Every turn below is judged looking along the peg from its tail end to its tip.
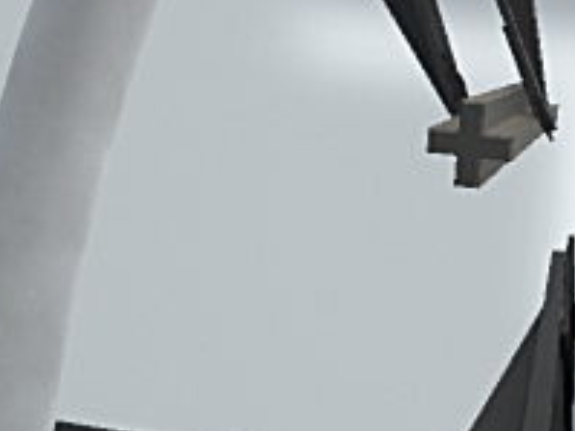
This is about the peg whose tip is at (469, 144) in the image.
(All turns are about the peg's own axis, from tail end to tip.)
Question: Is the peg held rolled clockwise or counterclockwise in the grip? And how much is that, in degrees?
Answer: 29° counterclockwise
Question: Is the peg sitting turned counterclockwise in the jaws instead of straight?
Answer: Yes
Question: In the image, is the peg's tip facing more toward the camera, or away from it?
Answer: Toward
